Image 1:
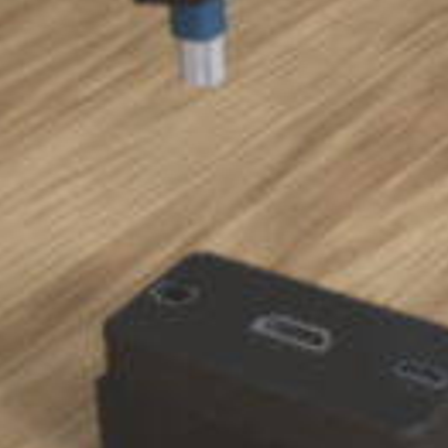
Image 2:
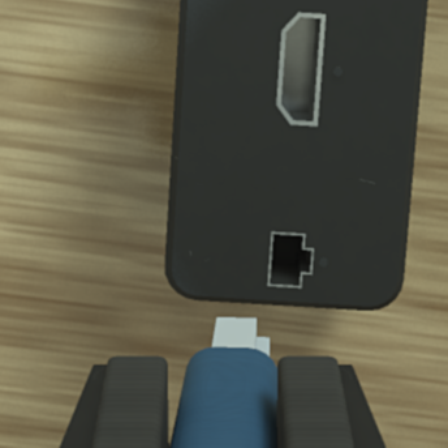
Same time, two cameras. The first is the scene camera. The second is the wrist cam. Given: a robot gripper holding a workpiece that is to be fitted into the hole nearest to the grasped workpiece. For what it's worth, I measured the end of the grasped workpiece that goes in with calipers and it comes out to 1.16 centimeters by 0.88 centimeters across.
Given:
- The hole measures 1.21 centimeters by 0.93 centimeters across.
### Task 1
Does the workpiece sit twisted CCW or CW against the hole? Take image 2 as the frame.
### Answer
It sits twisted 4° CCW.
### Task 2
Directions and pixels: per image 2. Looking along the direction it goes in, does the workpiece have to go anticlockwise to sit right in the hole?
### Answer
No
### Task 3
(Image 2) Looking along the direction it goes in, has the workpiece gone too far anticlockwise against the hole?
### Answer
Yes
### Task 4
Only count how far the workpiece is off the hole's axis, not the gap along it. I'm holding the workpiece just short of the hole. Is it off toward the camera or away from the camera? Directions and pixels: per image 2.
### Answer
It's off toward the camera.
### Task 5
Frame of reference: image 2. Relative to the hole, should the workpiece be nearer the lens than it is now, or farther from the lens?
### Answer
Farther
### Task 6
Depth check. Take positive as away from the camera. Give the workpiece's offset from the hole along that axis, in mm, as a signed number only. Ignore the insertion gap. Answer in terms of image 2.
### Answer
-7.9
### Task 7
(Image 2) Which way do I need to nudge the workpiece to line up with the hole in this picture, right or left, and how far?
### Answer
Right, 11.6 mm
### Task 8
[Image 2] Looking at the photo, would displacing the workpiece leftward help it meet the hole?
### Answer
No
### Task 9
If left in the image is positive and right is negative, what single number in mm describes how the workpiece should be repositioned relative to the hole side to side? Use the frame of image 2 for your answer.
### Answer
-11.6 mm
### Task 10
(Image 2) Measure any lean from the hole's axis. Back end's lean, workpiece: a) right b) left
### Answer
b
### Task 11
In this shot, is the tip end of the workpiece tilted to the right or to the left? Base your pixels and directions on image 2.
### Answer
It's tilted to the right.
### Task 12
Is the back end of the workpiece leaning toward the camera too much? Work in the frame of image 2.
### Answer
No
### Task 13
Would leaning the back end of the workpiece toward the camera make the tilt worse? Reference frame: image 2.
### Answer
No
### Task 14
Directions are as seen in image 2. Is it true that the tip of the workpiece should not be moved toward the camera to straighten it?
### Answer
Yes
